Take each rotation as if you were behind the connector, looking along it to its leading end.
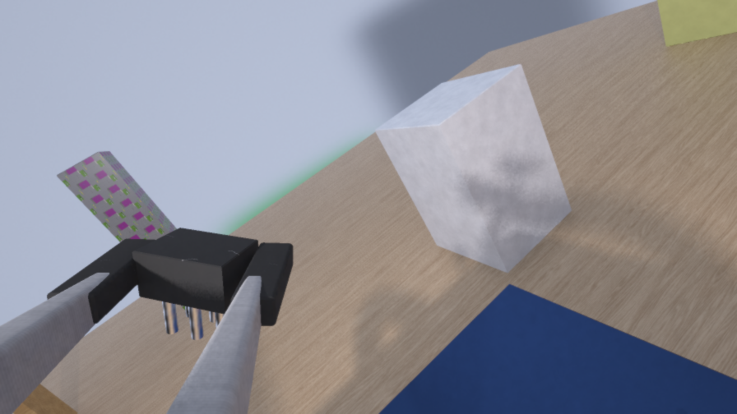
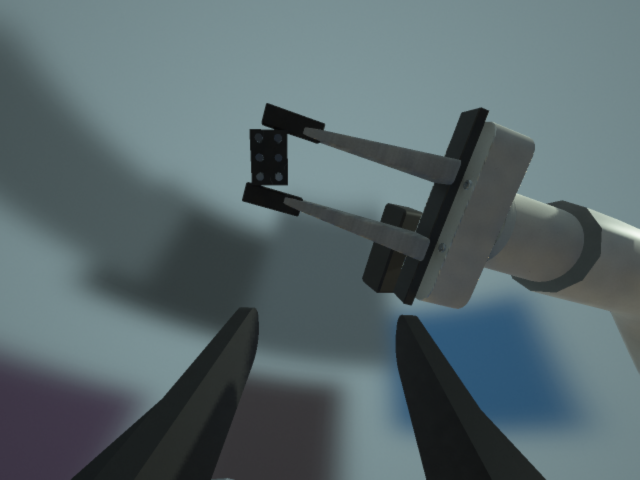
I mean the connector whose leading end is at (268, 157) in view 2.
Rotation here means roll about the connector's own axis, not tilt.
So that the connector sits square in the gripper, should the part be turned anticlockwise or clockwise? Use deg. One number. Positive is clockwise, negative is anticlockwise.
-16.5
